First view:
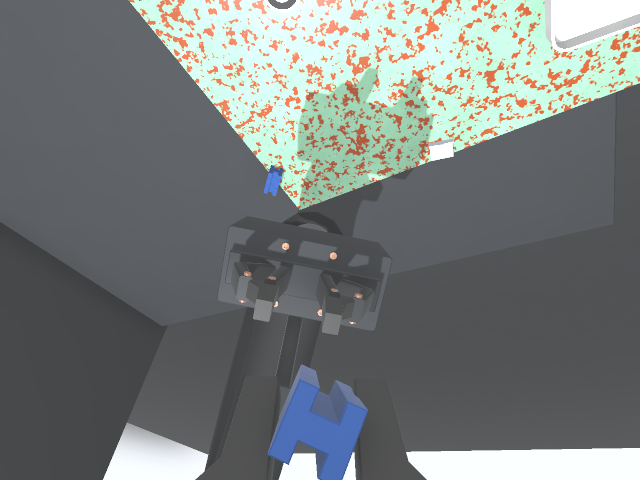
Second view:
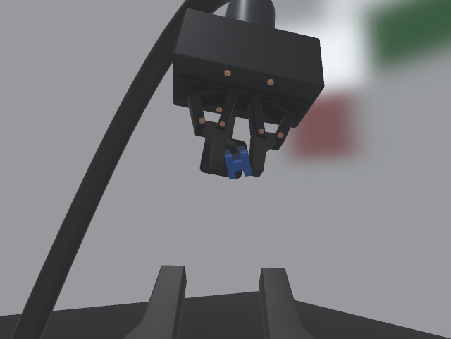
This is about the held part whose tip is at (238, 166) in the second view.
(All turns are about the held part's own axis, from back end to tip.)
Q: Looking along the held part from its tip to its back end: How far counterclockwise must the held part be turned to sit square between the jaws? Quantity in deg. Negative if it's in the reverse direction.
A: -22
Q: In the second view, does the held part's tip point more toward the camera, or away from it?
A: Toward
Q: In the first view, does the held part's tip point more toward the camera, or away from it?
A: Away
